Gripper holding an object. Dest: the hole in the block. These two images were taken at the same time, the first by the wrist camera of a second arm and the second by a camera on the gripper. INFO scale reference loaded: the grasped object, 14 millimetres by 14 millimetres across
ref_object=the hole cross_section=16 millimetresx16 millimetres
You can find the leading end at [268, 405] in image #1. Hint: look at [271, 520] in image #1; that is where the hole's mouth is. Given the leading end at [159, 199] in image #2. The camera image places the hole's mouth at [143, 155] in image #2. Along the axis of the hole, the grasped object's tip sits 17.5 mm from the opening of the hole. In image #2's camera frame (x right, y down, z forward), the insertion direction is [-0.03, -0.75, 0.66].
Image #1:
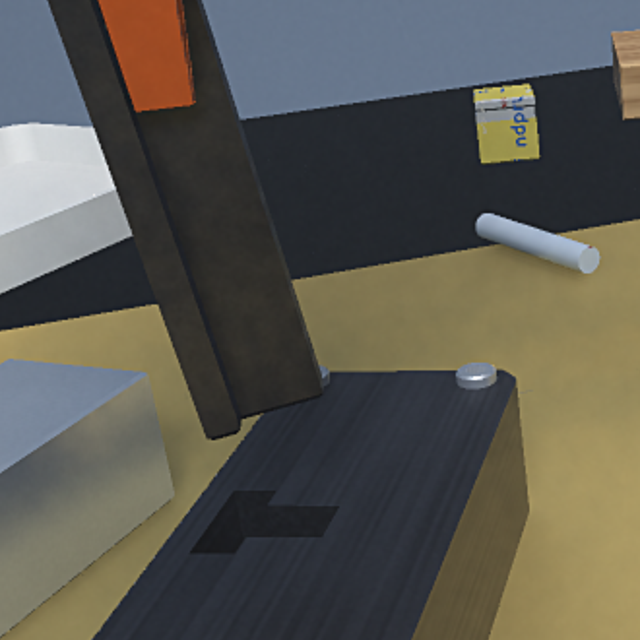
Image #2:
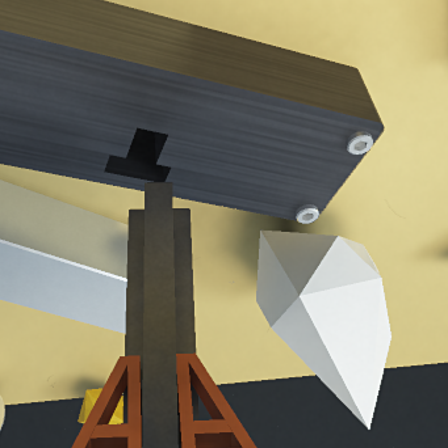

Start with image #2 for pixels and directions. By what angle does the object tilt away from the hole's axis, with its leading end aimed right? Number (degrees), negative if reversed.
2
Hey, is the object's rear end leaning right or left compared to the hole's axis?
left
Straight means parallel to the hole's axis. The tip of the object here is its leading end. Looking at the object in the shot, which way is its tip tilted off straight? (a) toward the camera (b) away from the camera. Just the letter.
a
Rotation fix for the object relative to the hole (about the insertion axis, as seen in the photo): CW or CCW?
CW
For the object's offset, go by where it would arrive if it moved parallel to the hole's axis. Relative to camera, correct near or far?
Far
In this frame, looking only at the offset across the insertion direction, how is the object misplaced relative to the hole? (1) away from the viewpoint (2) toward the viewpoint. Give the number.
2
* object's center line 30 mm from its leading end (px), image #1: [187, 169]
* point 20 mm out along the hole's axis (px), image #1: [244, 379]
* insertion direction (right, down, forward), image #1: [0.08, 0.91, 0.42]
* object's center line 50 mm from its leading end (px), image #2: [160, 426]
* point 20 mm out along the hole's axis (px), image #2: [145, 215]
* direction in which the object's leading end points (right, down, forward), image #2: [0.00, -0.83, 0.55]
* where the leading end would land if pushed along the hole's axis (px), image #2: [156, 147]
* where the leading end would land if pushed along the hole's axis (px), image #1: [290, 530]
